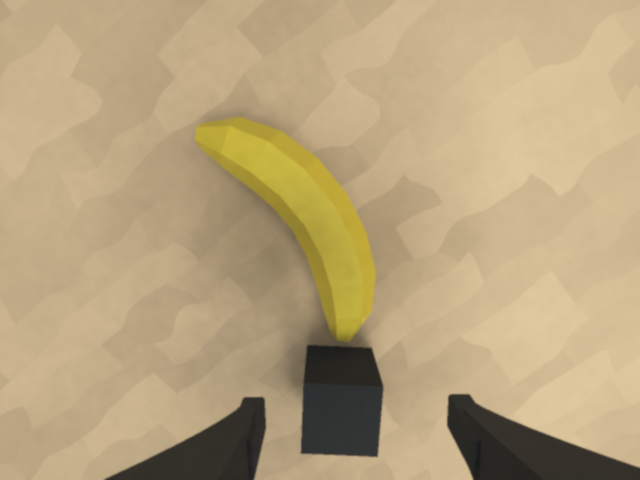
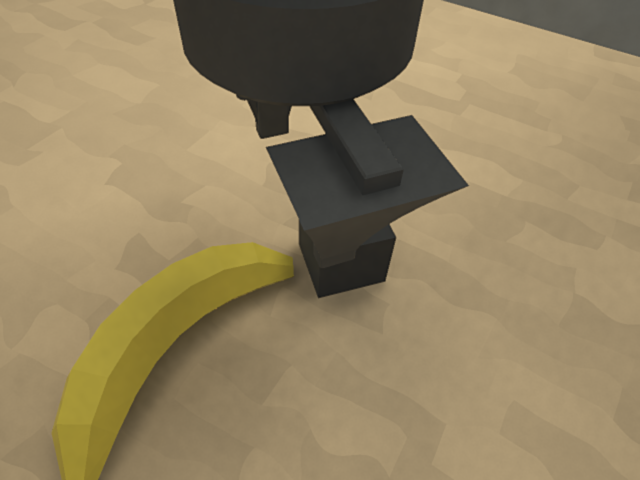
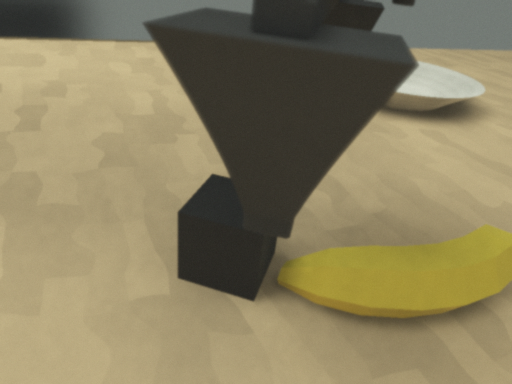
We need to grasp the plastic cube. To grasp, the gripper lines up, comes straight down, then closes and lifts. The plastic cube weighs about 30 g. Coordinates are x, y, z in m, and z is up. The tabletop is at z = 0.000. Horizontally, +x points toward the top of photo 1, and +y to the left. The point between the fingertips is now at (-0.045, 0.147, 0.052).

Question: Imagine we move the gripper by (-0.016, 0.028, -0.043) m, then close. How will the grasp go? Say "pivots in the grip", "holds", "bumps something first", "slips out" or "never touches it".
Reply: bumps something first
